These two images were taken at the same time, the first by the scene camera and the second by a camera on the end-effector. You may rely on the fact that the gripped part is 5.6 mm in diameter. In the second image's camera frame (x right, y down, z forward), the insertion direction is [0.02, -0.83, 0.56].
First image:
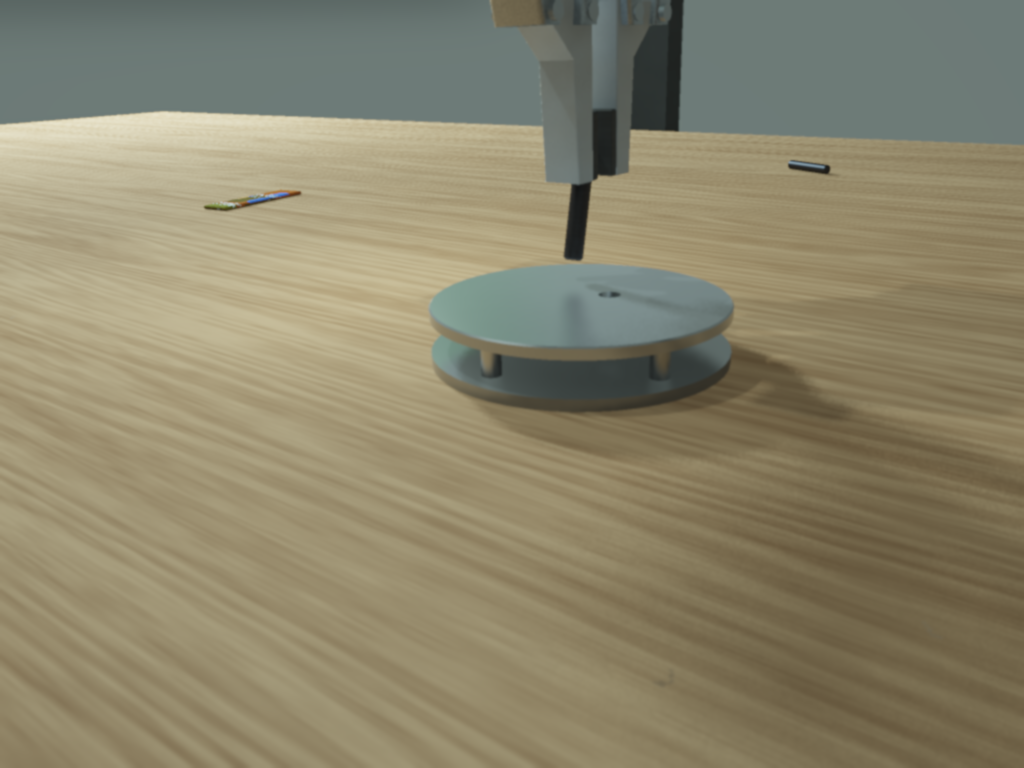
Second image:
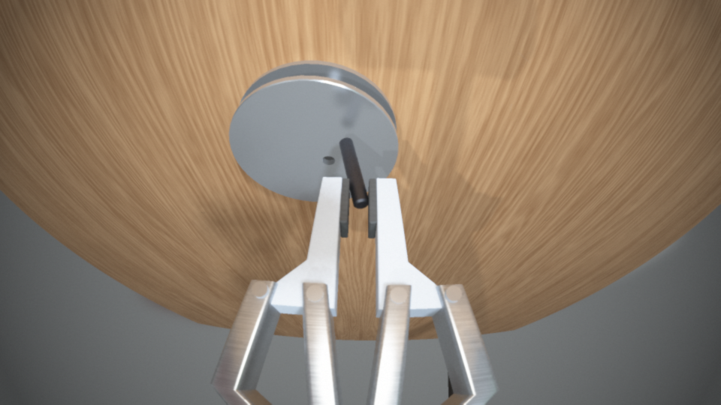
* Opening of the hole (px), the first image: [609, 294]
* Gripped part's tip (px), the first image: [572, 260]
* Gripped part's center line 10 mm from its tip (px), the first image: [576, 223]
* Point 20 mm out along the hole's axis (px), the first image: [610, 218]
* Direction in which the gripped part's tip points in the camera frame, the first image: [-0.10, 0.98, 0.18]
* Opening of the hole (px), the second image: [328, 160]
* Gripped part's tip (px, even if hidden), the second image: [345, 141]
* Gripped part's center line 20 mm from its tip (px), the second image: [355, 179]
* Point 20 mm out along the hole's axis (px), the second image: [324, 196]
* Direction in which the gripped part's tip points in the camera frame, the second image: [-0.20, -0.81, 0.56]
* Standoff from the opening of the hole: 5.4 mm
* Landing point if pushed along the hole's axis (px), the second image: [346, 132]
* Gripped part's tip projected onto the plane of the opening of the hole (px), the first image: [572, 279]
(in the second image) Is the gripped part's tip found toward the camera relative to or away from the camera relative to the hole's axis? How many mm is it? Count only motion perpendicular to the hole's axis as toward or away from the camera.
18.1 mm toward
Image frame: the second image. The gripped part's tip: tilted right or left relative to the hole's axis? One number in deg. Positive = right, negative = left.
-12
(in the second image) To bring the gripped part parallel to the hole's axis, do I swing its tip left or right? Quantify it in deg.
12° right
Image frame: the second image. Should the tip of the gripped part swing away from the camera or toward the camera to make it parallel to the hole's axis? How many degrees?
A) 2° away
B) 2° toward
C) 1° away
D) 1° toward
B
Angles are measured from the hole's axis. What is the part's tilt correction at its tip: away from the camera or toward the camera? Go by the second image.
The tip needs 2° toward the camera.
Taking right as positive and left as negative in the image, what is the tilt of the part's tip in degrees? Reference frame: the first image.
-6°
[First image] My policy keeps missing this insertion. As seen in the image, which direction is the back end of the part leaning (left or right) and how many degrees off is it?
Right, 6 degrees
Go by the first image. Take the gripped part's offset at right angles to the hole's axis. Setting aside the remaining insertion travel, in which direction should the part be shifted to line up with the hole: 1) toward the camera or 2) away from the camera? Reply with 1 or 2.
1
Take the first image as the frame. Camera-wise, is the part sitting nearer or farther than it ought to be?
farther
